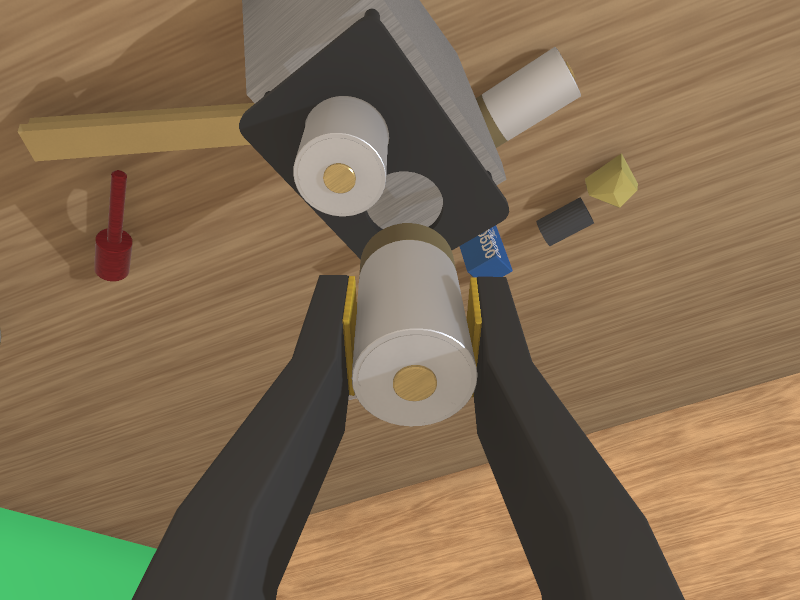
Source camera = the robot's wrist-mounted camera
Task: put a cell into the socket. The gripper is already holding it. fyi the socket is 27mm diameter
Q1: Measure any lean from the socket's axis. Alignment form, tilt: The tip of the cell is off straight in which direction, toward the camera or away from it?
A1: The tip is off straight by 8° away from the camera.
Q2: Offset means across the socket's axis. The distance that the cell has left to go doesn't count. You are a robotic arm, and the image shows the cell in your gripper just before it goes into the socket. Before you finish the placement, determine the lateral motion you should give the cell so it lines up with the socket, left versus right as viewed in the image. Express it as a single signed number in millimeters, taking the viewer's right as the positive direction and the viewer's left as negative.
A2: -0.9 mm
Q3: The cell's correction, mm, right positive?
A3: -0.9 mm
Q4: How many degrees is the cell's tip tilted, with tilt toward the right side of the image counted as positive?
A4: -2°
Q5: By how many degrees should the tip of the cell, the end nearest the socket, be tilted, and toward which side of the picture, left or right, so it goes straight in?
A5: 2° to the right
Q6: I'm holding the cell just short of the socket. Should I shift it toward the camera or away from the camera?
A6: I should shift it away from the camera.
